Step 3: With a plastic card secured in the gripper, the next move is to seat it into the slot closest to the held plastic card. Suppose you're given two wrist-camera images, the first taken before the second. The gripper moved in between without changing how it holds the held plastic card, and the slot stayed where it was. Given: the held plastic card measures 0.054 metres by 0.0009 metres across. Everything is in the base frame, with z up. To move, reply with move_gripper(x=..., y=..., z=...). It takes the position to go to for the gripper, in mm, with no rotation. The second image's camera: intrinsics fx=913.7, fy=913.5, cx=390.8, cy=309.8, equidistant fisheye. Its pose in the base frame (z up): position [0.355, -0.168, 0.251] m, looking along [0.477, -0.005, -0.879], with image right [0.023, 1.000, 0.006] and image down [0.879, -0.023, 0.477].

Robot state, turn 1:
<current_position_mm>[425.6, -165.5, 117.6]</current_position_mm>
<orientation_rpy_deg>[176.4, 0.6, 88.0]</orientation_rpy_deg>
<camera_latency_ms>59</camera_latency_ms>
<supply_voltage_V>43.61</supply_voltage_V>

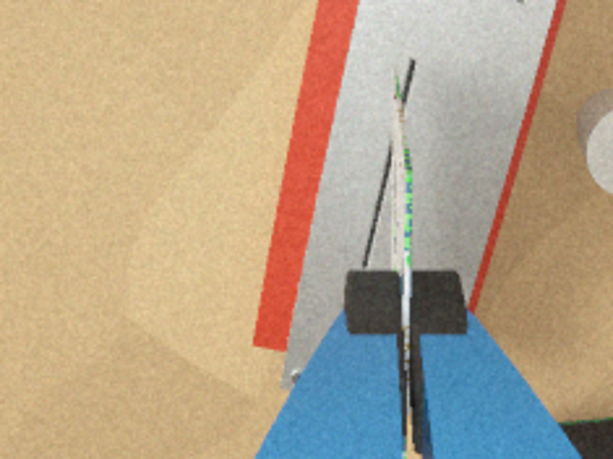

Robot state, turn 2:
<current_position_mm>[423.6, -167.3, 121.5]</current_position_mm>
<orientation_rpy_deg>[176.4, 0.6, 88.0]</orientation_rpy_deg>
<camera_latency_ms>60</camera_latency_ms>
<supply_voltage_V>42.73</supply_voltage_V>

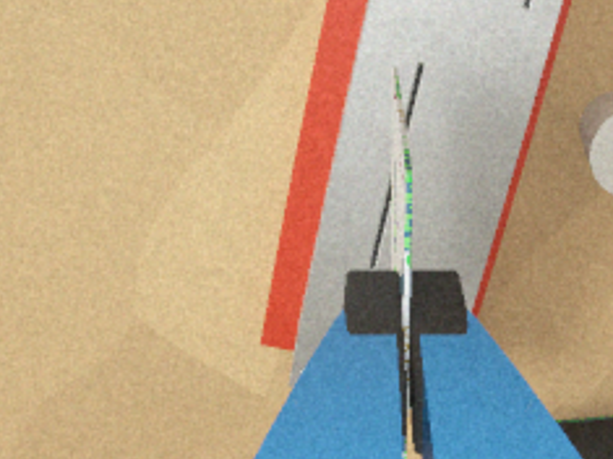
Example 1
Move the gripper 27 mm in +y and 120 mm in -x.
move_gripper(x=303.6, y=-140.3, z=121.5)
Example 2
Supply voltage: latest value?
42.73 V
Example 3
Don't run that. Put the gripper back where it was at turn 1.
move_gripper(x=425.6, y=-165.5, z=117.6)
